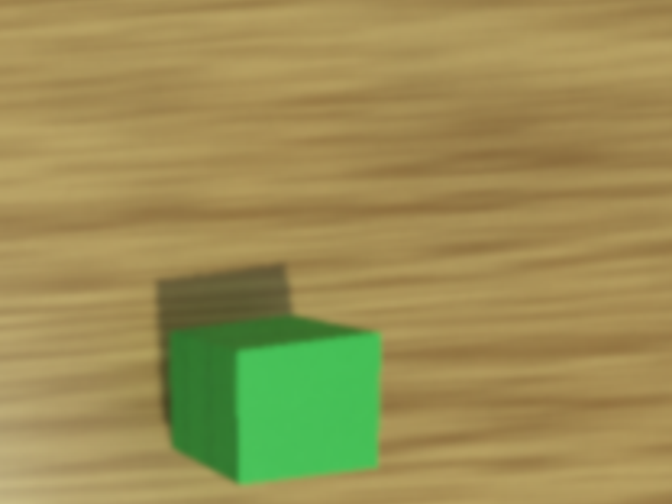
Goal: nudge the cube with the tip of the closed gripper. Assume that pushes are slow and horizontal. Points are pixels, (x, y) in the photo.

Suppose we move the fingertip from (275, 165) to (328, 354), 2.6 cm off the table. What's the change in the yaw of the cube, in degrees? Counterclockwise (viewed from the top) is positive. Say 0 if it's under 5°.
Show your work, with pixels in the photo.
In the photo, it goes mostly down.
The center of mass is at (267, 395). Projected to the push's height, it's at (287, 402).
The push's line passes right of the center of mass.
Pushing down, right of the center of mass, turns it clockwise.
Answer: -19
